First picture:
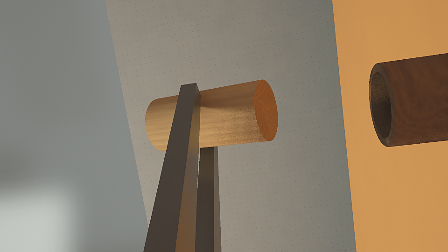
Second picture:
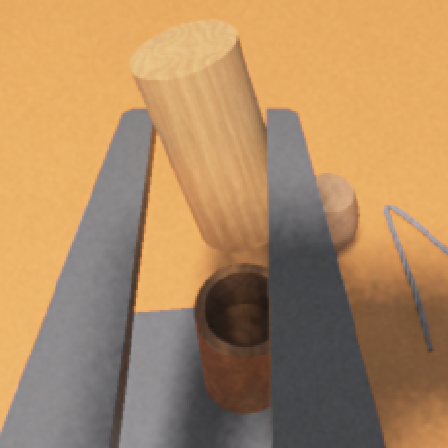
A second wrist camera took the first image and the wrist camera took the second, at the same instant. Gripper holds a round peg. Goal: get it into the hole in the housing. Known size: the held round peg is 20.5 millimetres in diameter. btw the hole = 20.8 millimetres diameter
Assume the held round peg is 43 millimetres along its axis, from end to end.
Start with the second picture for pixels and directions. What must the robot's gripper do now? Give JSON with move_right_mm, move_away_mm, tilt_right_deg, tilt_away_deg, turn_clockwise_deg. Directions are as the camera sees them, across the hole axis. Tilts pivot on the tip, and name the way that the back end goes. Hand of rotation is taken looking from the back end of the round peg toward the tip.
{"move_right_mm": -0.3, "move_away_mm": -3.9, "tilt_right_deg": 14, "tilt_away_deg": -14, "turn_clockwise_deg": 0}
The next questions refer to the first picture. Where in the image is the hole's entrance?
x=380, y=105
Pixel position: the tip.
x=266, y=110
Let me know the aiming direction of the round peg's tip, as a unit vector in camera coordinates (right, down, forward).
[0.88, -0.11, -0.47]
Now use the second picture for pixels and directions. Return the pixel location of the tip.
x=244, y=217
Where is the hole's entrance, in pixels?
x=244, y=307
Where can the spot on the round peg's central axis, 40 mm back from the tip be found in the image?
x=188, y=63
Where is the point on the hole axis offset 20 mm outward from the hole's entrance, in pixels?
x=244, y=267
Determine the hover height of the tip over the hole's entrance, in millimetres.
34.9 mm
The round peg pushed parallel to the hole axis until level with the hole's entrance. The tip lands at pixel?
x=245, y=293
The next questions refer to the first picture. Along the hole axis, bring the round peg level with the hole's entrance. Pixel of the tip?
x=376, y=95
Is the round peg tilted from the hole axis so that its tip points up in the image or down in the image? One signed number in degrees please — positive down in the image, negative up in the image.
0
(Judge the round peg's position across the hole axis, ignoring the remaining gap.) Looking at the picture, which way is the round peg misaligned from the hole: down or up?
Up
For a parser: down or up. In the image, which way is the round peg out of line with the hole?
up
